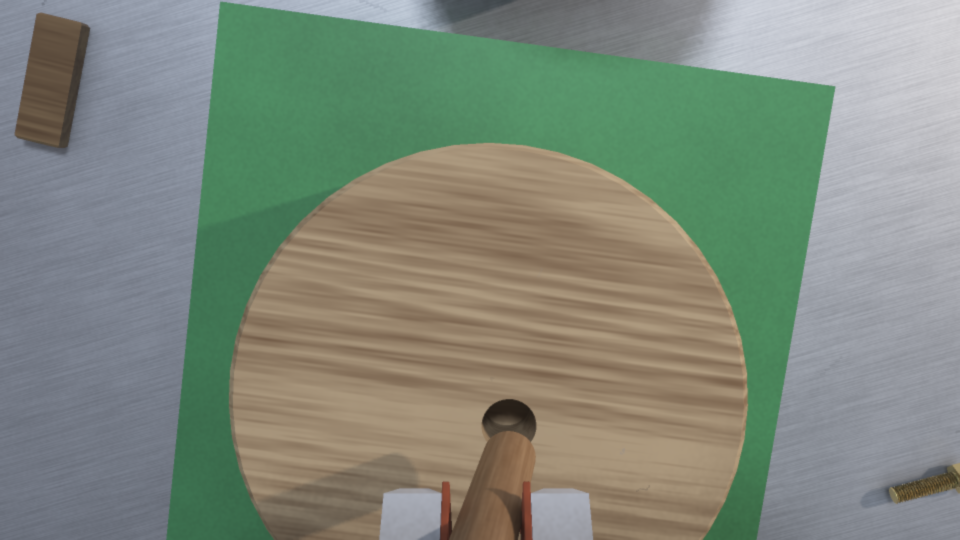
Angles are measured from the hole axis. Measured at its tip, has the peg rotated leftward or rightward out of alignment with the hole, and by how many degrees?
Rightward, 8°
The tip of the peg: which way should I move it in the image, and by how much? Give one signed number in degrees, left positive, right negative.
8°
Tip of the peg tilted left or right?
Right
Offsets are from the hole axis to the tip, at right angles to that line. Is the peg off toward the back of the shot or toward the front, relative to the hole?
Toward the back
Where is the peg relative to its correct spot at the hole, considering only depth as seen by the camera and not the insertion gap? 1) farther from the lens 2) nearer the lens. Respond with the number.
1
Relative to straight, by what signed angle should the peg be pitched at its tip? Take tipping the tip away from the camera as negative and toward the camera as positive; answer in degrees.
-3°
